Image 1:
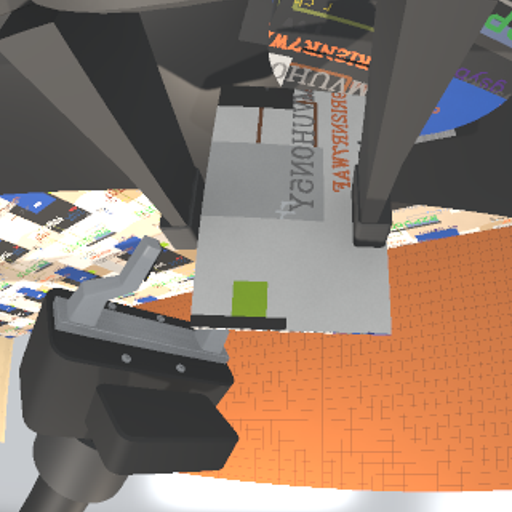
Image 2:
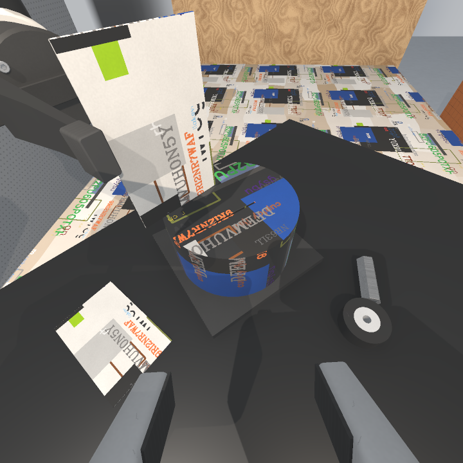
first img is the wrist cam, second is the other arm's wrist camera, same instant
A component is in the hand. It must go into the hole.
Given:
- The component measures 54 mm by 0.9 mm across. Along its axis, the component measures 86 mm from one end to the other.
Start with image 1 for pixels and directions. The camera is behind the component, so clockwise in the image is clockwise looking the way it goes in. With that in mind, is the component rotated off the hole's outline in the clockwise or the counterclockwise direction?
It's rotated off in the counterclockwise direction.

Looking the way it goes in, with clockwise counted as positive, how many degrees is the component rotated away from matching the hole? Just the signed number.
-10

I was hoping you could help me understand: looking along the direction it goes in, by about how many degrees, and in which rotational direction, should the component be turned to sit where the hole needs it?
10° clockwise

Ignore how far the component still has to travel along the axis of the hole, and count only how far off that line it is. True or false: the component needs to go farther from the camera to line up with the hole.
True

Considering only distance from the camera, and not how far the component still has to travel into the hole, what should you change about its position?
Move it farther from the camera

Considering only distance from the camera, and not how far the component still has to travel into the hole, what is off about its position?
It is too close to the camera

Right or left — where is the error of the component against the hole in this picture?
Left

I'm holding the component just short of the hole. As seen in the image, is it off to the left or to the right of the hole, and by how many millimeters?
To the left, 25.4 mm

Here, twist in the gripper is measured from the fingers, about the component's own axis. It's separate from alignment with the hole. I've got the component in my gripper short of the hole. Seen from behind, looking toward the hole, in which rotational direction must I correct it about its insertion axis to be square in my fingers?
Counter-clockwise

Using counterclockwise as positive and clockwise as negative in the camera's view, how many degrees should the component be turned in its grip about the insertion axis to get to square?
+8°
